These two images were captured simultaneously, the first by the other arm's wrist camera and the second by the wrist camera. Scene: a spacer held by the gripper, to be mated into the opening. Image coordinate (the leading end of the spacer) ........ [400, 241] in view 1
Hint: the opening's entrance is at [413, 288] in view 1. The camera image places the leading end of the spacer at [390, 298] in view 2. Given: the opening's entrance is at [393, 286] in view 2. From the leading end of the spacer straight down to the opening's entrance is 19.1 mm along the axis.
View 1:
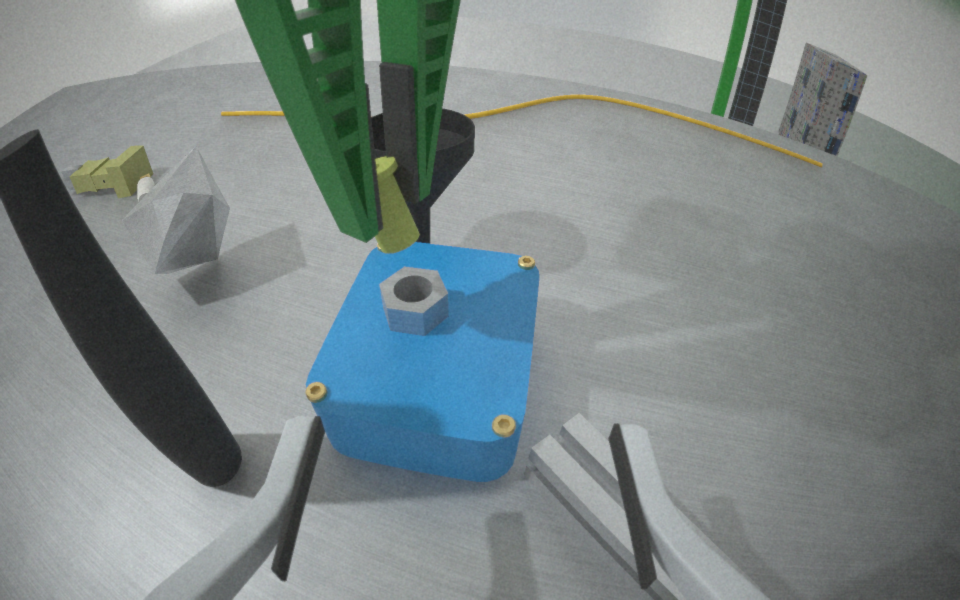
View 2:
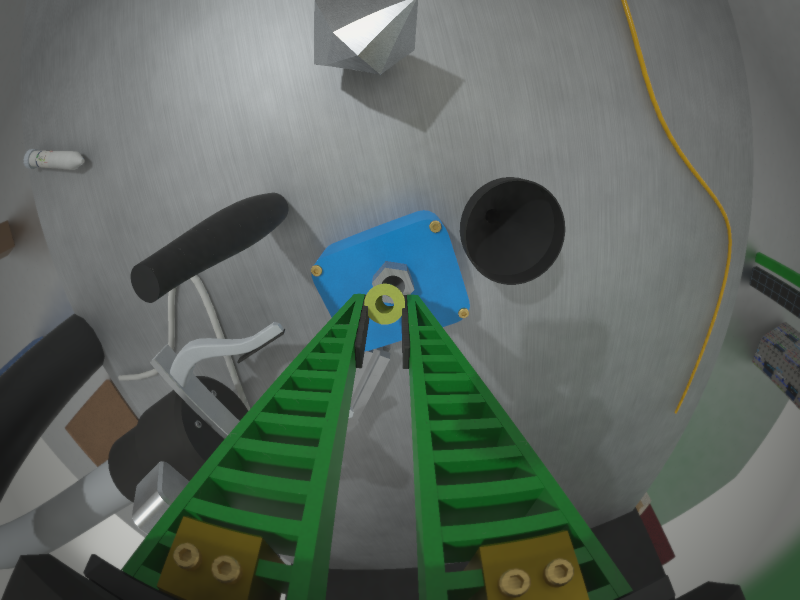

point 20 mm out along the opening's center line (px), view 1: [408, 239]
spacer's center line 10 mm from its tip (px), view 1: [386, 212]
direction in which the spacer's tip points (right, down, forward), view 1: [0.30, 0.75, 0.59]
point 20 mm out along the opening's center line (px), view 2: [392, 303]
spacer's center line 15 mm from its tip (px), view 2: [386, 301]
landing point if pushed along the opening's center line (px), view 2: [390, 282]
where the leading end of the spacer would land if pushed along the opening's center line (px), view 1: [405, 288]

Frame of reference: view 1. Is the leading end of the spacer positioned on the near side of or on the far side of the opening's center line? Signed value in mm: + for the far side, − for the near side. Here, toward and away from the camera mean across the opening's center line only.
0.5

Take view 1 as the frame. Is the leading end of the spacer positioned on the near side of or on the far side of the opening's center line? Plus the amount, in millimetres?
far side, 0.5 mm

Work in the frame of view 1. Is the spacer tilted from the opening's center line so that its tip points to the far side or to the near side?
near side

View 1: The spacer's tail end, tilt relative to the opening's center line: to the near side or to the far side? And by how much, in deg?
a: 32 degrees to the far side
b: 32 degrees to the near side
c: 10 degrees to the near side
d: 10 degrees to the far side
d

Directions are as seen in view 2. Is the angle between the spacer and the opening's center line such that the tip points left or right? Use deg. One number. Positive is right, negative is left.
5

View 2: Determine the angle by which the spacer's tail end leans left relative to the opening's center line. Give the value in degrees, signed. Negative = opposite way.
5
